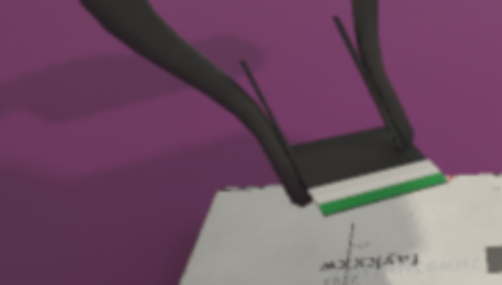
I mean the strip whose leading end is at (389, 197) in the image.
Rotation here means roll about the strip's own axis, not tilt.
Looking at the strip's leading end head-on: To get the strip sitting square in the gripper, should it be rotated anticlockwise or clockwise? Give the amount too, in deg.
Anticlockwise, 22 degrees
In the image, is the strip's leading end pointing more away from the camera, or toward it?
Toward
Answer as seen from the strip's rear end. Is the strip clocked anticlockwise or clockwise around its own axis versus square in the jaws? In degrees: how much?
Anticlockwise, 22 degrees
